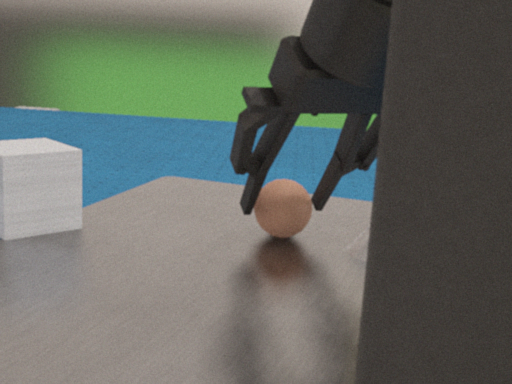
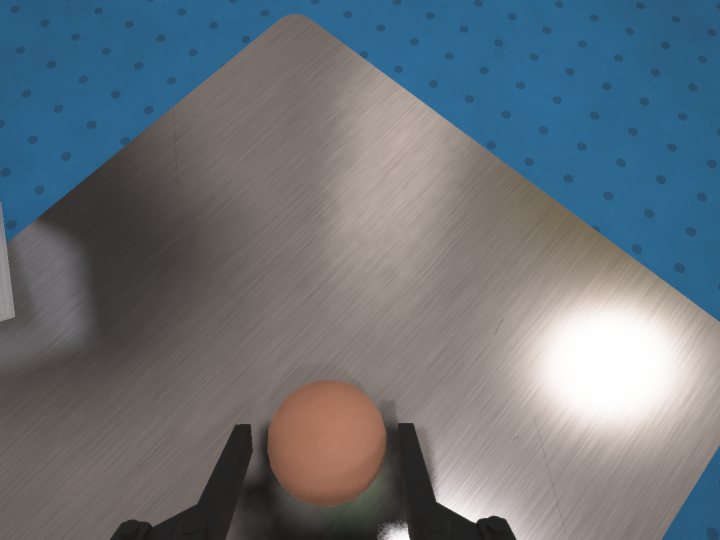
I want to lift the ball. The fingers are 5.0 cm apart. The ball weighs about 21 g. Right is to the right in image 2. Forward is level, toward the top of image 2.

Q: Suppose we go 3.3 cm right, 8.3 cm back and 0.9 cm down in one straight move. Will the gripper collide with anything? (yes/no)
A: yes
